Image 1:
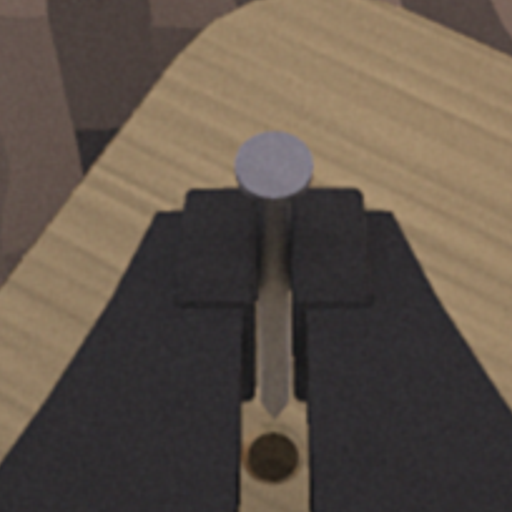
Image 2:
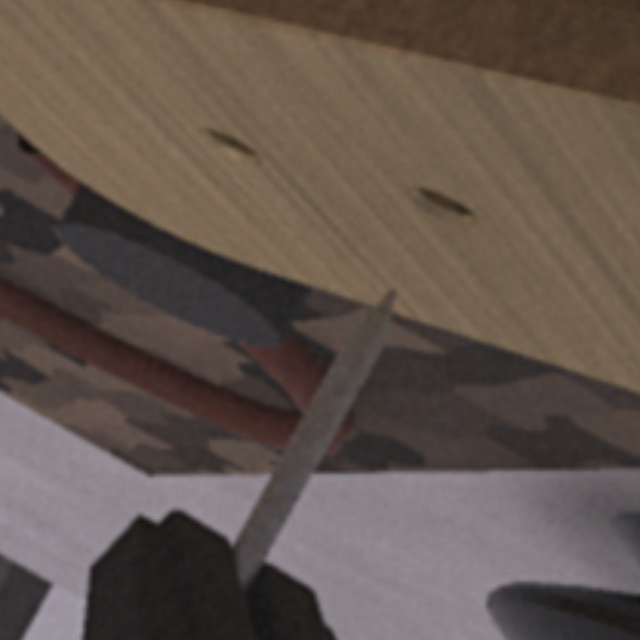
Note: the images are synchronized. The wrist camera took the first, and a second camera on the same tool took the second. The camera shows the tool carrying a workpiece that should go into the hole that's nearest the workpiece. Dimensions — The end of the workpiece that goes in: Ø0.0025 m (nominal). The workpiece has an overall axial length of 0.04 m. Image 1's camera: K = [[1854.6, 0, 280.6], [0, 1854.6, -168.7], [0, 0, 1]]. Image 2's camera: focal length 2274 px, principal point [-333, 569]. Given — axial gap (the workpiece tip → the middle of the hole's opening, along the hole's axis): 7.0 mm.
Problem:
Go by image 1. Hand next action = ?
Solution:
It's lined up and straight, so guide it straight in.

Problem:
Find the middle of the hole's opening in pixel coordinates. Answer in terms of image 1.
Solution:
[273, 453]

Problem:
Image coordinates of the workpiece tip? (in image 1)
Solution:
[274, 417]

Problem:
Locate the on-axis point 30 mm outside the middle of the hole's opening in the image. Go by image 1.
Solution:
[273, 283]

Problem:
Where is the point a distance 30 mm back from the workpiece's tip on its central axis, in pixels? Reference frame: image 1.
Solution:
[274, 235]

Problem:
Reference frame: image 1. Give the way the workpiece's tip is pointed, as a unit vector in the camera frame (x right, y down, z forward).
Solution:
[0.00, 0.68, 0.73]

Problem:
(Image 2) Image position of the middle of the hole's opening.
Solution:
[442, 207]

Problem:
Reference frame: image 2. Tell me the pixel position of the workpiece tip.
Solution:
[394, 290]

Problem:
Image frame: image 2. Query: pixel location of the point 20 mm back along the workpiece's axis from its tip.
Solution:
[260, 530]

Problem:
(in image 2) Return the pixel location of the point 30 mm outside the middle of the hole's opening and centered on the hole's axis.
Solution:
[242, 567]

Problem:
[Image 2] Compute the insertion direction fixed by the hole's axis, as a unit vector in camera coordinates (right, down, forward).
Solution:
[0.48, -0.87, -0.01]

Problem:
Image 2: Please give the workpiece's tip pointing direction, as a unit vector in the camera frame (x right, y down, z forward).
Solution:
[0.48, -0.88, -0.01]

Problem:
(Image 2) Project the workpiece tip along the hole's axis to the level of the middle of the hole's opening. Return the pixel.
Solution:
[441, 206]

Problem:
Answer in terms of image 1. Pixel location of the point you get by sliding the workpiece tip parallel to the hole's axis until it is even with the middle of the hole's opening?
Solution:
[274, 453]

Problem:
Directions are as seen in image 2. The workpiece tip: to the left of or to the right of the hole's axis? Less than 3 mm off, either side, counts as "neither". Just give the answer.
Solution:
neither
